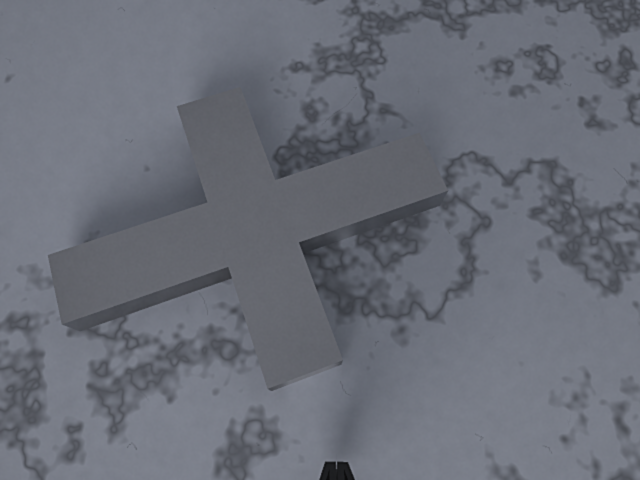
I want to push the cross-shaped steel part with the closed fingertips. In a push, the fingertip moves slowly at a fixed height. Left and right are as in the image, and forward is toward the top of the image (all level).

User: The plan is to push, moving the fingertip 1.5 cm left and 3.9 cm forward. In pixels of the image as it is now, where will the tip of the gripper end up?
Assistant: (284, 325)

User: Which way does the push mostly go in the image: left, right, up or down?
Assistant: up

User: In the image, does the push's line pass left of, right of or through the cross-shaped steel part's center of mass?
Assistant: Through it

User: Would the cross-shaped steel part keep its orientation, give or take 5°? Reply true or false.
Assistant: true

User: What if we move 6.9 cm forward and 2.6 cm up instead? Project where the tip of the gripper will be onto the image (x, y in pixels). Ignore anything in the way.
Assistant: (336, 192)
